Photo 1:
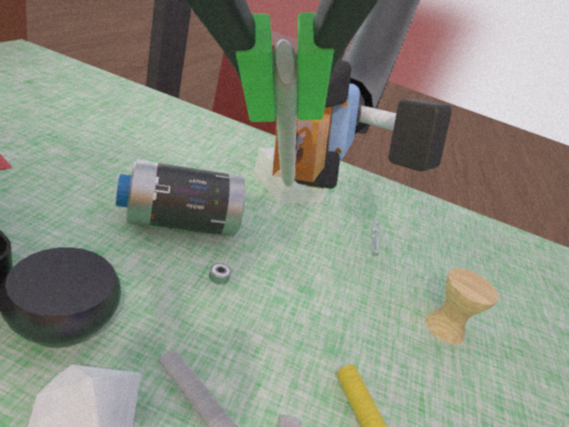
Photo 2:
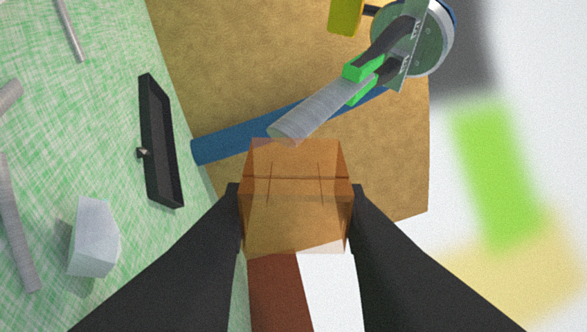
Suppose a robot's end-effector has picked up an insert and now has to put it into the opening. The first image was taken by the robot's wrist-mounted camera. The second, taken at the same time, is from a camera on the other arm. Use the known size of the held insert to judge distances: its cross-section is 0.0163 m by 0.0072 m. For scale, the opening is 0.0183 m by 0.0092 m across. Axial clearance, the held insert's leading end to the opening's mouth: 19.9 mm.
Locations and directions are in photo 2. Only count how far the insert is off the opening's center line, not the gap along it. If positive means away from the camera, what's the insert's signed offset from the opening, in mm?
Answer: -1.4 mm
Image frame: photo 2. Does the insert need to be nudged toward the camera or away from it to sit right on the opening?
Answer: Away from it
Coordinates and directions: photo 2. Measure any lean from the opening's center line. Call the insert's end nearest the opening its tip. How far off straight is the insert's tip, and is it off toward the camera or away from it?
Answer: 12°, away from the camera
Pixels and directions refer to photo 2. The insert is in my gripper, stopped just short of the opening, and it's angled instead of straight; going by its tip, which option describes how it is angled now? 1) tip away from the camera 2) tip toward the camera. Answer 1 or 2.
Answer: 1
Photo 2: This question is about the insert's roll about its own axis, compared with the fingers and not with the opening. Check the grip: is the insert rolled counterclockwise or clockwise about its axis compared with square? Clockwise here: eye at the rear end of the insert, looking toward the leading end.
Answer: Counterclockwise
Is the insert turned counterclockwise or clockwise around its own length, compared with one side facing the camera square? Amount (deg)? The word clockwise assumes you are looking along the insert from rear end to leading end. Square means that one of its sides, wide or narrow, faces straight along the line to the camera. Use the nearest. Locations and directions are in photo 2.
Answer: 28° clockwise
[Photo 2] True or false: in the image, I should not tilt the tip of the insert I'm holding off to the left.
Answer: True
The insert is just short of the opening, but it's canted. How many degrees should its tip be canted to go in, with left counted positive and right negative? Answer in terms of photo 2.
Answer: -33°
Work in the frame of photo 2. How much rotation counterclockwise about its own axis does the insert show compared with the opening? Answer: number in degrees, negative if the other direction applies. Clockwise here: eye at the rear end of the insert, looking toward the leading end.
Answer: 14
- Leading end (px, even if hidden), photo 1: (287, 171)
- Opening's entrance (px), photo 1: (294, 150)
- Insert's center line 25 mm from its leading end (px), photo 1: (287, 153)
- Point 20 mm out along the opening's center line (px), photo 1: (285, 157)
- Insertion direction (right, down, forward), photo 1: [0.25, -0.32, 0.92]
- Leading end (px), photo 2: (279, 138)
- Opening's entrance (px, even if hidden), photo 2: (294, 164)
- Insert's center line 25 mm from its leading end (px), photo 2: (309, 114)
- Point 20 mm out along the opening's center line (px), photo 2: (294, 142)
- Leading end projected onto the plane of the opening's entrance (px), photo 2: (277, 161)
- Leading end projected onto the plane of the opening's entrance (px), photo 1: (296, 163)
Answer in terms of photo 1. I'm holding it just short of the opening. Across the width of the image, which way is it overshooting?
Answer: To the right.
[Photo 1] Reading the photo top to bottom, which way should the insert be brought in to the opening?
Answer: Toward the top
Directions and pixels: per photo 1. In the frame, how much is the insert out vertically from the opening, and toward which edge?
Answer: 6.9 mm, toward the bottom edge
